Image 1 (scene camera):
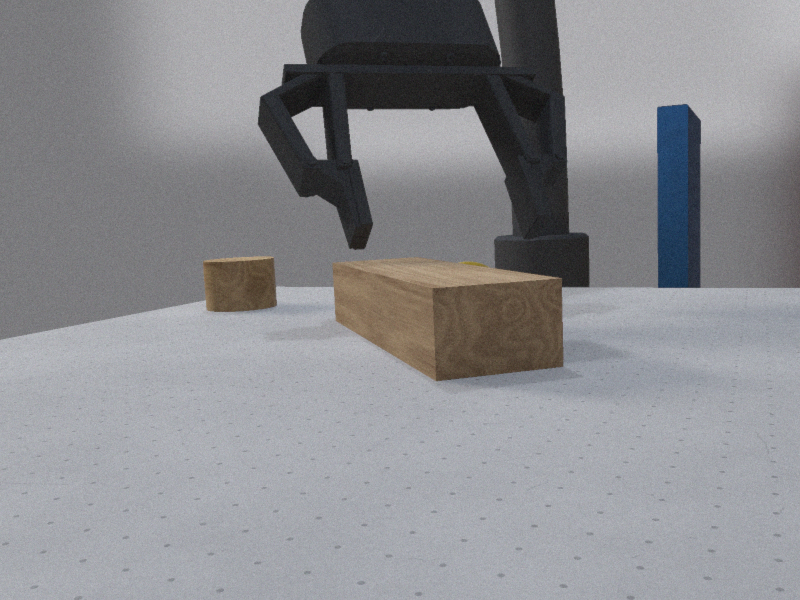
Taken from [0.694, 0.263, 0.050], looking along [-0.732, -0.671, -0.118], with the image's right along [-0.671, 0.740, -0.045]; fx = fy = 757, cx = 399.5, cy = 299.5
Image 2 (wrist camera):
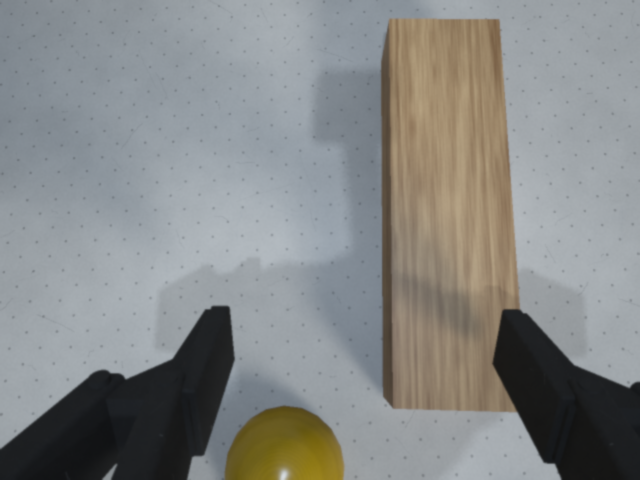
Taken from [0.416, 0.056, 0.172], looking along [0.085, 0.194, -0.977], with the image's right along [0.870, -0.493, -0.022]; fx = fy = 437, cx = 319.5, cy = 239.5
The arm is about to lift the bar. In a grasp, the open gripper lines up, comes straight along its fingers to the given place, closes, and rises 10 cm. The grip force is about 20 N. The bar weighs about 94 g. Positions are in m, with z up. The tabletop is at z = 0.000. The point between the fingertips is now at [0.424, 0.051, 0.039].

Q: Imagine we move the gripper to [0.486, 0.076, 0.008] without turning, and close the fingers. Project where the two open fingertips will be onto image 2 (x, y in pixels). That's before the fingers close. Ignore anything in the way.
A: [359, 197] and [562, 198]

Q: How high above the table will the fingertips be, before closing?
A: 0.008 m

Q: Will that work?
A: Yes.
